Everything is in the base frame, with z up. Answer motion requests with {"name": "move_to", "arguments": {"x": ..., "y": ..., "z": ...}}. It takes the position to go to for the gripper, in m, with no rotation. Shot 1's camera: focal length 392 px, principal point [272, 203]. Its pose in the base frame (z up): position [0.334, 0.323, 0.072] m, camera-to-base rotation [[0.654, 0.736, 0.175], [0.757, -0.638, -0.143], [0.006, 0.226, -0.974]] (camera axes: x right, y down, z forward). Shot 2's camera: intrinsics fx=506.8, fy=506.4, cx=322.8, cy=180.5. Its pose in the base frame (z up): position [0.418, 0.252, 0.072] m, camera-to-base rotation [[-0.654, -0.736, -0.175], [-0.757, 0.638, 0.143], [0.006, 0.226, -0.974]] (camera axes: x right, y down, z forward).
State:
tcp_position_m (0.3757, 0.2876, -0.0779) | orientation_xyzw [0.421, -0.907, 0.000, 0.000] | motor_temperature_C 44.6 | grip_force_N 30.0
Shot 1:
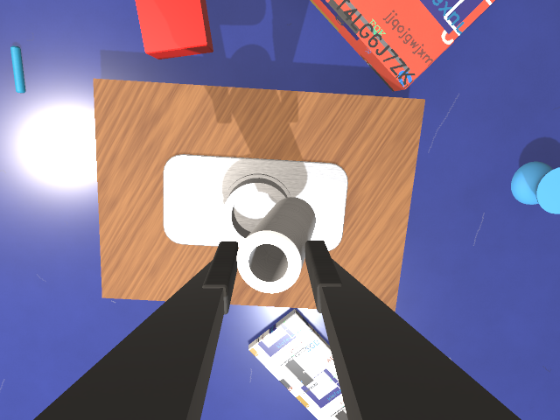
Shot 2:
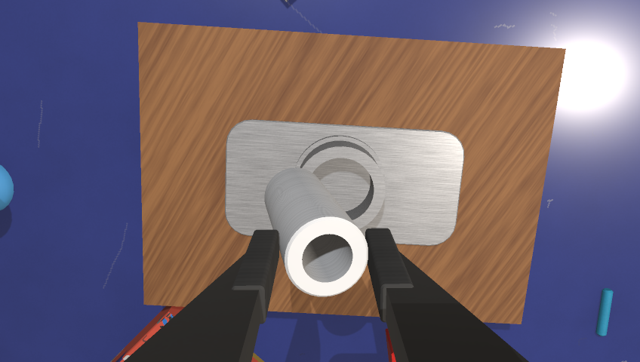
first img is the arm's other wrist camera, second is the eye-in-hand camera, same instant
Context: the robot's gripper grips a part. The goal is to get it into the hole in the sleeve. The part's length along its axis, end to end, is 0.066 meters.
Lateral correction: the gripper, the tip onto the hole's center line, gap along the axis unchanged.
{"name": "move_to", "arguments": {"x": 0.3634, "y": 0.2726, "z": -0.0779}}

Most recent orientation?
[0.421, -0.907, 0.000, 0.000]
